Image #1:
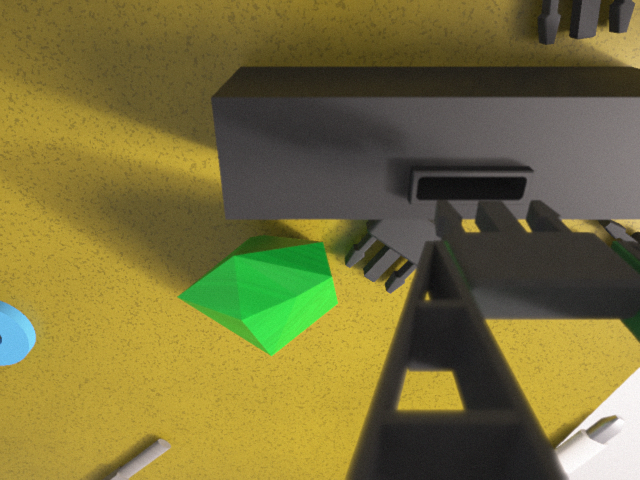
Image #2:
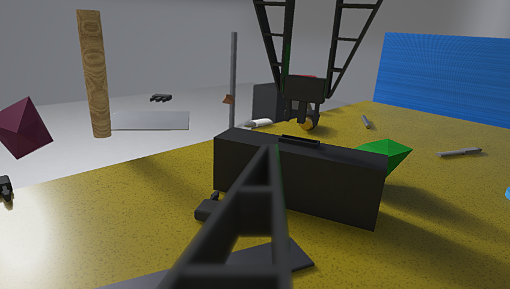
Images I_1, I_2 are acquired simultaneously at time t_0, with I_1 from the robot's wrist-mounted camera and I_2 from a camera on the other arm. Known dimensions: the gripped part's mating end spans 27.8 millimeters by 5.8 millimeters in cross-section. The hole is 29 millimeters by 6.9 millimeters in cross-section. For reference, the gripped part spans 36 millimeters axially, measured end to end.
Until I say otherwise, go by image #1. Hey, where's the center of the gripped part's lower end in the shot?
[487, 211]
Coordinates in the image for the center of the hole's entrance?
[471, 188]
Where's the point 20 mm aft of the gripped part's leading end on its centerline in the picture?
[519, 254]
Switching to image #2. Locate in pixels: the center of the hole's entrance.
[299, 138]
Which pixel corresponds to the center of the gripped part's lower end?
[301, 122]
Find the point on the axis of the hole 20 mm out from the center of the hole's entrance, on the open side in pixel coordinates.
[301, 114]
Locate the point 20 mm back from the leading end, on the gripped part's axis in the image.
[303, 97]
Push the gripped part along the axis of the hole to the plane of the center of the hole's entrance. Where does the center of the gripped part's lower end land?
[299, 138]
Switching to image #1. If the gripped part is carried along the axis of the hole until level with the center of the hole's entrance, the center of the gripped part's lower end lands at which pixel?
[471, 188]
